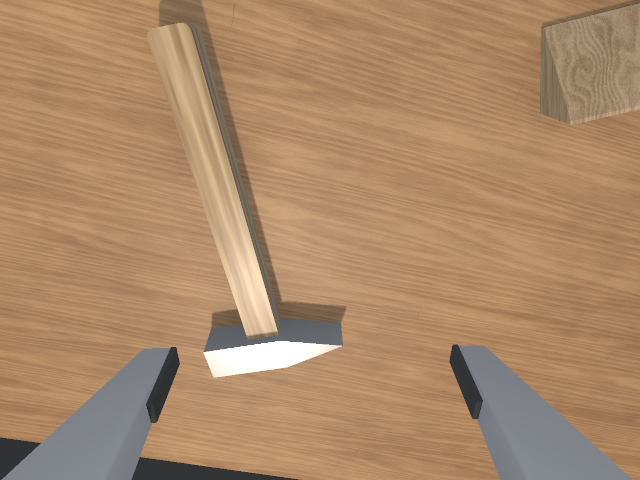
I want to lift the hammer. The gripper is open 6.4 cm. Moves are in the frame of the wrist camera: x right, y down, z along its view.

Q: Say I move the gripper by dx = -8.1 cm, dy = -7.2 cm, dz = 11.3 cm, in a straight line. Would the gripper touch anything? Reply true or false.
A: false

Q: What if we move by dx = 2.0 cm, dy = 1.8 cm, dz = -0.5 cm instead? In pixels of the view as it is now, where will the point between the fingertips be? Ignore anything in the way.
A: (406, 439)

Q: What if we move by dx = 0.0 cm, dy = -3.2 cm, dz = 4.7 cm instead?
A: (316, 224)

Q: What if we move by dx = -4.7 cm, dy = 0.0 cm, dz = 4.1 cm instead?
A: (176, 319)
